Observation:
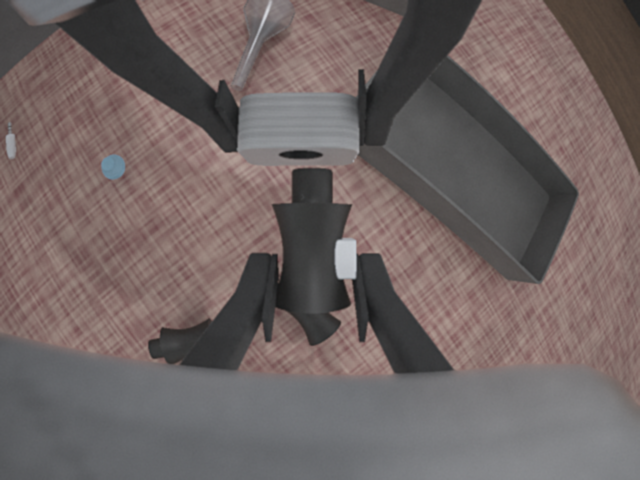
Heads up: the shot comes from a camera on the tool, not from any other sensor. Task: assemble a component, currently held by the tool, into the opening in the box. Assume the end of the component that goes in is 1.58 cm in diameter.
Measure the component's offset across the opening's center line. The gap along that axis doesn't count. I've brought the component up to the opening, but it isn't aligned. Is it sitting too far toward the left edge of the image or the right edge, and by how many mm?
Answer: The right edge, 4 mm

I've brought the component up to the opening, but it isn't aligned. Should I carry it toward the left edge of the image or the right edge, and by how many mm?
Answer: The left edge, 4 mm

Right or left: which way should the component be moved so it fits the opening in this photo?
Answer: left

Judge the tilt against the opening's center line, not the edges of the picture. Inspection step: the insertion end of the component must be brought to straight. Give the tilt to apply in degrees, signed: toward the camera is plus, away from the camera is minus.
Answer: -3°

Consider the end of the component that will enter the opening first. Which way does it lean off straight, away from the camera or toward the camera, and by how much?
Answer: Toward the camera, 3°

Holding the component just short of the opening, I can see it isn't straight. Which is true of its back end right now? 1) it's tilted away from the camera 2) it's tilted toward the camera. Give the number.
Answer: 1
